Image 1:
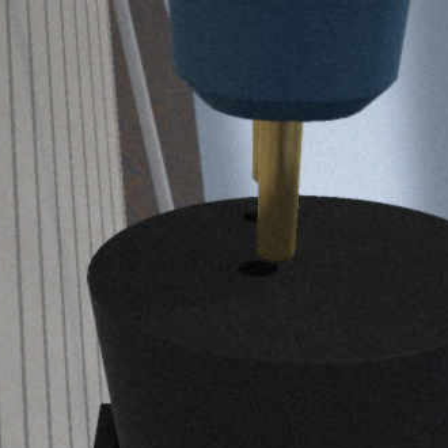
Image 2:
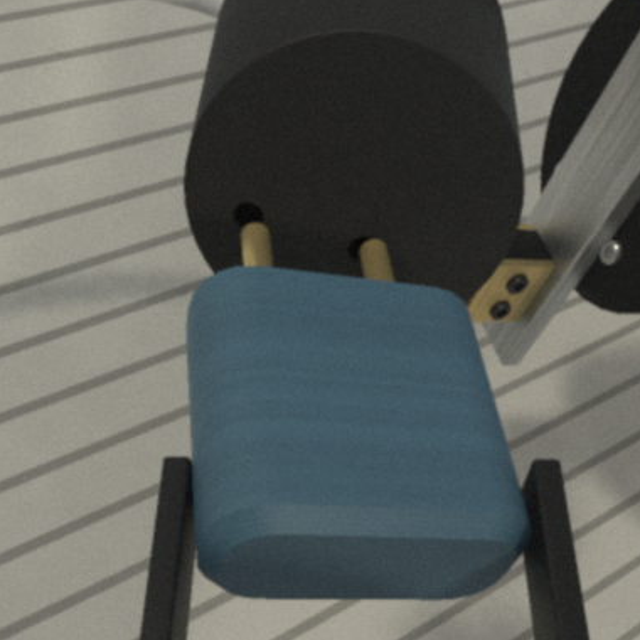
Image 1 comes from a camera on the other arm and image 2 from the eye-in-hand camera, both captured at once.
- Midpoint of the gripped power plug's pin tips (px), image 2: (315, 241)
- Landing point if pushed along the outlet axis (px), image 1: (271, 243)

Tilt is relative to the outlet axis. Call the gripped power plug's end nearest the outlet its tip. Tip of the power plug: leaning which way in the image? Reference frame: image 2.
Left

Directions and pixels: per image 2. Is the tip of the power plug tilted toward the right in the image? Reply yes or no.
no
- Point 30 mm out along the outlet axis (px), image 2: (294, 372)
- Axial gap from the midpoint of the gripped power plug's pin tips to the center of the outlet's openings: 4 mm

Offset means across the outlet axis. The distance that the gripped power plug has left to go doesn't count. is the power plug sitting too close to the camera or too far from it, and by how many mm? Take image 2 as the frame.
too close to the camera, 1 mm

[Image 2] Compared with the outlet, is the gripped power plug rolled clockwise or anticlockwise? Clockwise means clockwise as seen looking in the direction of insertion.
Anticlockwise

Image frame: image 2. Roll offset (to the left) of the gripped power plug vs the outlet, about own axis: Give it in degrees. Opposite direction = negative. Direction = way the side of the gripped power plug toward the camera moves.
3
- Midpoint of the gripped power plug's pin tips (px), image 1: (271, 214)
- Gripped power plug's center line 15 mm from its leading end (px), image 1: (276, 79)
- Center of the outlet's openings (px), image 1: (258, 240)
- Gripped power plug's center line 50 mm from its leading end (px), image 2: (360, 509)

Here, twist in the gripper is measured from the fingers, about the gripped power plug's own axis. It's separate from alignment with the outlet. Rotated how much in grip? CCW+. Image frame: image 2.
-14°
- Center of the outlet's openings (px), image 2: (306, 233)
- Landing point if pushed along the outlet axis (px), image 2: (316, 226)

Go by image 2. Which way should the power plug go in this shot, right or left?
It should go left.

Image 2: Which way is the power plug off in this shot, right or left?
It's off to the right.

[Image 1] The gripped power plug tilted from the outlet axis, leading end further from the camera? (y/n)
Yes

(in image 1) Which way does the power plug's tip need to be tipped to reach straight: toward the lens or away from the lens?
Toward the lens, by 9°.
